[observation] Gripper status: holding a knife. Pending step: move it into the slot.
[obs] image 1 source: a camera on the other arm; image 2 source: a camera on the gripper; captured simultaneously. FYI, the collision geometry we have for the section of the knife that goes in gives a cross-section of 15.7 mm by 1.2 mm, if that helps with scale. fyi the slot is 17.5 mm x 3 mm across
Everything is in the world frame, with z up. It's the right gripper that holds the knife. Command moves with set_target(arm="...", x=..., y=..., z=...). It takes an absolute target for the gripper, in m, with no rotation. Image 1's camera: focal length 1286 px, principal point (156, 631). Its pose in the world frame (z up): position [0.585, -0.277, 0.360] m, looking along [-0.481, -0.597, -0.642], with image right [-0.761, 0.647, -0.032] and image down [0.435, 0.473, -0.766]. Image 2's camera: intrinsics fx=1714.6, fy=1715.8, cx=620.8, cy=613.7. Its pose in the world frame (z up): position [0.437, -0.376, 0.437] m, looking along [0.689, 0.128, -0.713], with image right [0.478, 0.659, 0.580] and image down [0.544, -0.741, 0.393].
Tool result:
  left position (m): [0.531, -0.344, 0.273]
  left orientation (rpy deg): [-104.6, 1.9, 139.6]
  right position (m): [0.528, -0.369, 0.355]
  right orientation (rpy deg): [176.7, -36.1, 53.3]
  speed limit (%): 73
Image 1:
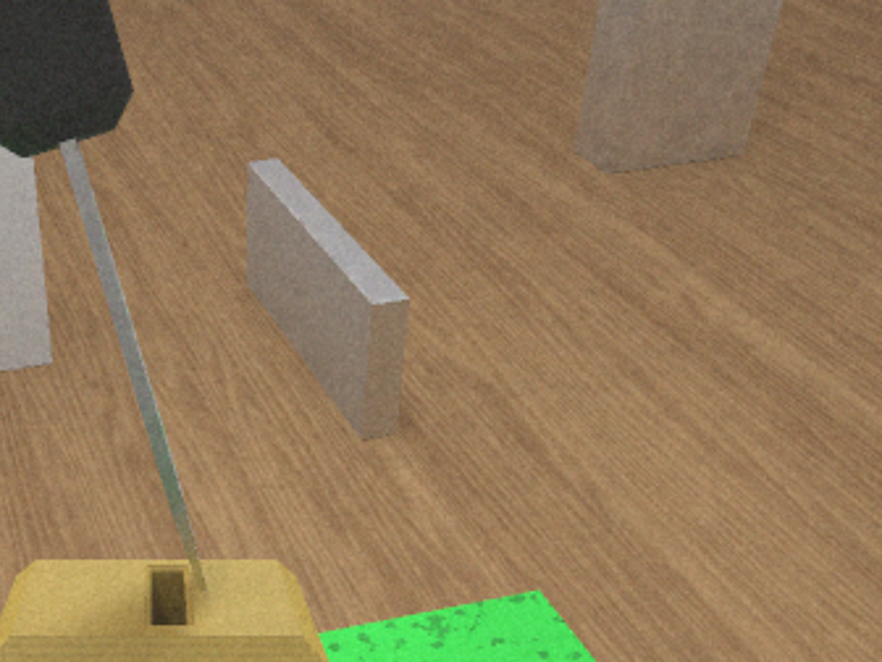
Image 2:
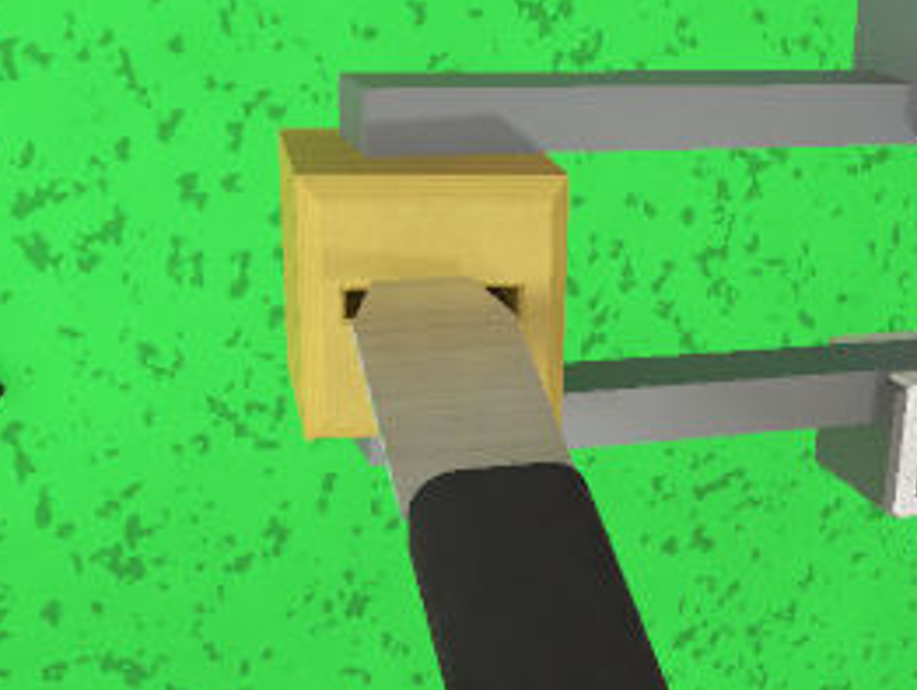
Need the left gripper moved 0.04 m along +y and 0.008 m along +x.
set_target(arm="left", x=0.539, y=-0.304, z=0.273)
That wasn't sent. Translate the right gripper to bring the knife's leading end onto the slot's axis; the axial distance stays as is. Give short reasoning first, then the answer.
Now at [0.528, -0.369, 0.355]
Move by [0.003, -0.001, 0.001]
x: 0.528 + 0.003 = 0.531
y: -0.369 - 0.001 = -0.370
z: 0.355 + 0.001 = 0.356
So: set_target(arm="right", x=0.531, y=-0.370, z=0.356)
